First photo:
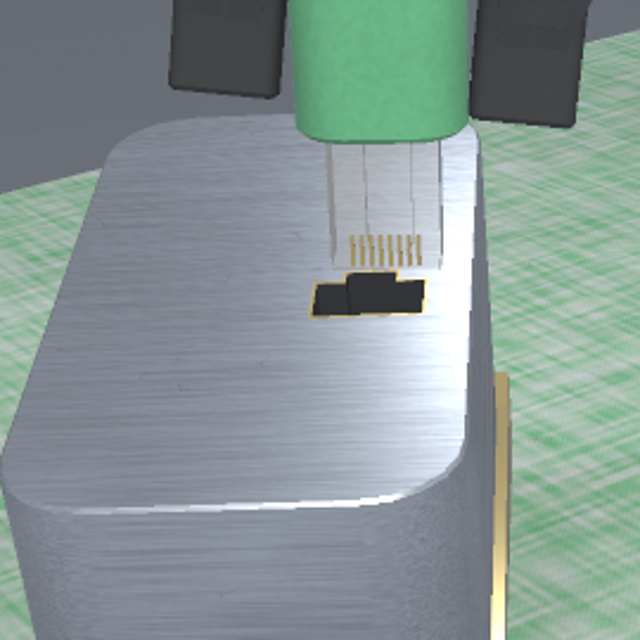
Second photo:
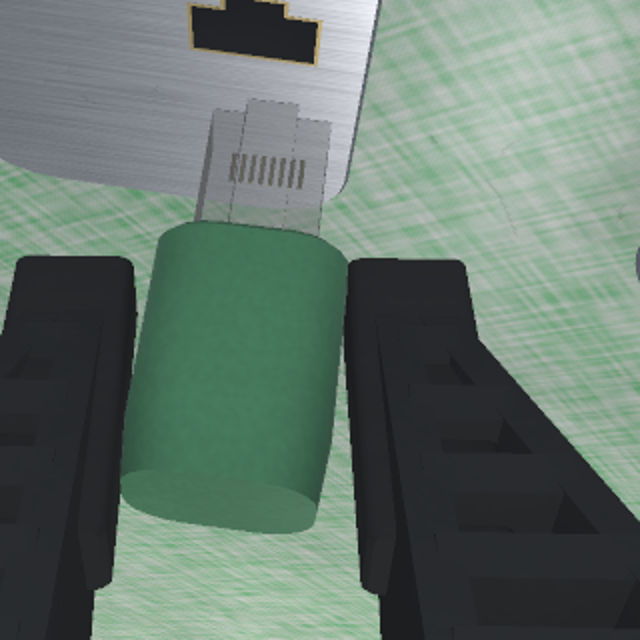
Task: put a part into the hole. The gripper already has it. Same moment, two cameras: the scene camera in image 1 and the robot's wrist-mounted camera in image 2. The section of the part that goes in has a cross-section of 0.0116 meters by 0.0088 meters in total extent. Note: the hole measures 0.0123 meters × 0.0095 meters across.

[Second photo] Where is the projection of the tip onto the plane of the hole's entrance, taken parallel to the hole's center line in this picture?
[282, 68]

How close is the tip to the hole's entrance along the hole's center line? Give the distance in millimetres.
7.7 mm

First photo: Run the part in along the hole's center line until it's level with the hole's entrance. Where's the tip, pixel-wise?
[393, 321]

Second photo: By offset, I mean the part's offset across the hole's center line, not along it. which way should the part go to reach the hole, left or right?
left

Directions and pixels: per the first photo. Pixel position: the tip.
[388, 258]

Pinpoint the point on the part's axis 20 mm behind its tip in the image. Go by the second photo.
[245, 309]

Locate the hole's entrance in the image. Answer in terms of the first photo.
[369, 298]

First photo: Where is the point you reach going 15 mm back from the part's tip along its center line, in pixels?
[383, 123]

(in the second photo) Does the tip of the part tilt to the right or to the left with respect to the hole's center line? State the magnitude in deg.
Left, 1°

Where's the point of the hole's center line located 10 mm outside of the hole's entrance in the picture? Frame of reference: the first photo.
[361, 217]

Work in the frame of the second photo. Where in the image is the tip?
[271, 133]

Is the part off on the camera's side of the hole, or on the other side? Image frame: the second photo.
the other side

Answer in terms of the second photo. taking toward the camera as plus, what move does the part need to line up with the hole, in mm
+5.0 mm

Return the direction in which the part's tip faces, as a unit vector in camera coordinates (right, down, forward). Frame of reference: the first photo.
[0.03, 0.87, 0.50]

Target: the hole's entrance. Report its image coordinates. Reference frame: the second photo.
[253, 35]

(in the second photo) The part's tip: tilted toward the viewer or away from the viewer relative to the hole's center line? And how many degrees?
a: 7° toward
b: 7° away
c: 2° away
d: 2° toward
b

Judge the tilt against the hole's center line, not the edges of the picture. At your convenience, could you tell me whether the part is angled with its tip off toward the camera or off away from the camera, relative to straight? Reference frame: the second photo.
Away

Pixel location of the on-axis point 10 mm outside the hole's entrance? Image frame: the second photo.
[236, 123]
